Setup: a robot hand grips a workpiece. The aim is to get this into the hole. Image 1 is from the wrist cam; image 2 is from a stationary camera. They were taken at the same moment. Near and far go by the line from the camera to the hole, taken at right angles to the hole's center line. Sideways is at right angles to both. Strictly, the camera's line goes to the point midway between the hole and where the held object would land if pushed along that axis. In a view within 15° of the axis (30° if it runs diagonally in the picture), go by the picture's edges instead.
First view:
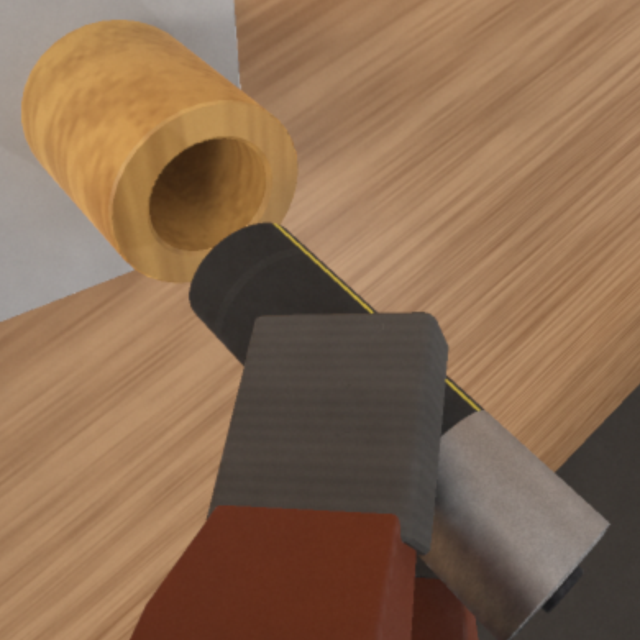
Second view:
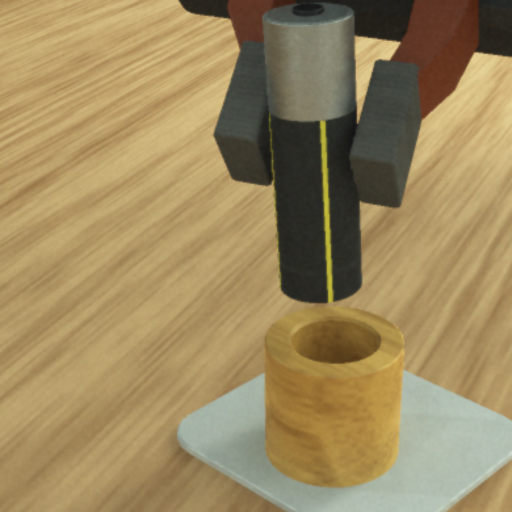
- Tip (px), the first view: (243, 273)
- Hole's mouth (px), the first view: (213, 199)
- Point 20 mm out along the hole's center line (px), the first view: (281, 262)
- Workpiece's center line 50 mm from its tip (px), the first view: (450, 478)
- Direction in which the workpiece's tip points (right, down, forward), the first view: [-0.70, -0.61, 0.37]
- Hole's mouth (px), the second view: (334, 339)
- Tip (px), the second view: (320, 285)
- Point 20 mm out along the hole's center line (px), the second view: (336, 268)
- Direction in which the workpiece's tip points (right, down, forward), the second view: [0.05, 0.90, 0.43]
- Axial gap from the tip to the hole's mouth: 12.1 mm
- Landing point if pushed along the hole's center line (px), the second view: (320, 326)
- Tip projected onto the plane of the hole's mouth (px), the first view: (206, 235)
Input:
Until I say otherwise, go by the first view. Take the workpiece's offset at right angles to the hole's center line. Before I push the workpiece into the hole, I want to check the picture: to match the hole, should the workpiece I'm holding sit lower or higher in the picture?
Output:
higher
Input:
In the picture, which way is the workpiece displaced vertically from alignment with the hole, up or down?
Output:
Down
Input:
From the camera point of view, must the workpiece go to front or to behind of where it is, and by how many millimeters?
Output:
To front, 4.9 mm
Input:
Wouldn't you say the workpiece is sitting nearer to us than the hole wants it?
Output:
No
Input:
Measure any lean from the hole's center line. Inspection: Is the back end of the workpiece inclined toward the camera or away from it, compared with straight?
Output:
The back end is inclined 3.6° away from the camera.
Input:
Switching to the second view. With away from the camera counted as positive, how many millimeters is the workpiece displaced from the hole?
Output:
6.2 mm
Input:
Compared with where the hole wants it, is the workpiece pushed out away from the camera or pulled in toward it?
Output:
Pushed out
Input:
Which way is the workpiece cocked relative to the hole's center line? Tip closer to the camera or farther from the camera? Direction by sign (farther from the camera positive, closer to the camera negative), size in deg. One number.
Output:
-0.6
